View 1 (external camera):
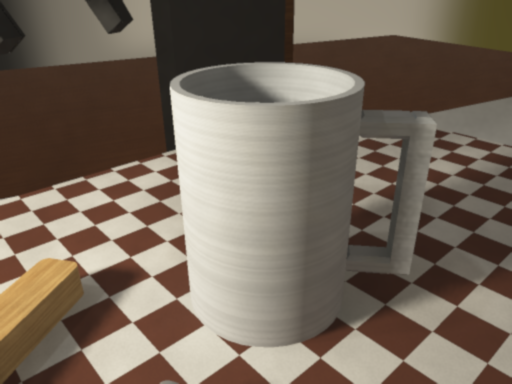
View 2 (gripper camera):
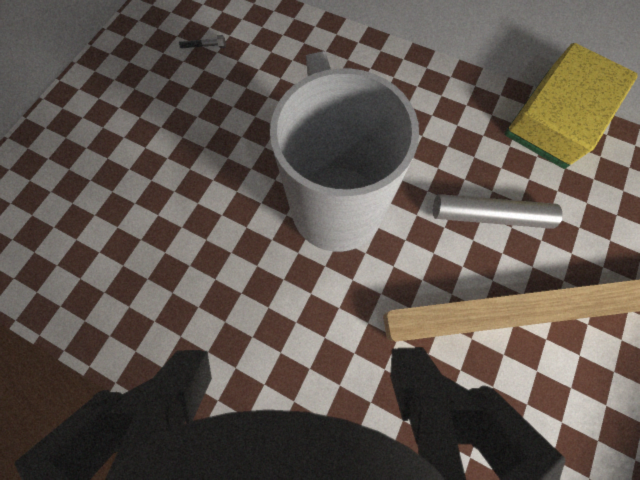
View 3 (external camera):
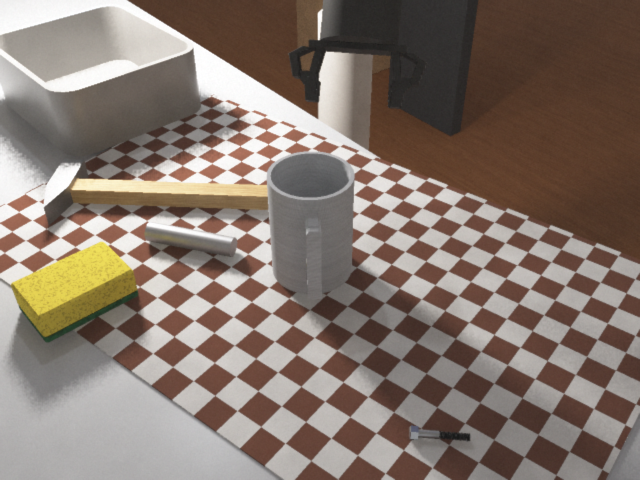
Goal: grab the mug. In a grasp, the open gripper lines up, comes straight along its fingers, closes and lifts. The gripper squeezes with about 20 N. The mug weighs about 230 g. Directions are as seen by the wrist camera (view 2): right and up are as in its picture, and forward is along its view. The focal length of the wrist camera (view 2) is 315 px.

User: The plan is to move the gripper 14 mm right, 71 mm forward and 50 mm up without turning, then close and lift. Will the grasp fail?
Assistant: Yes.
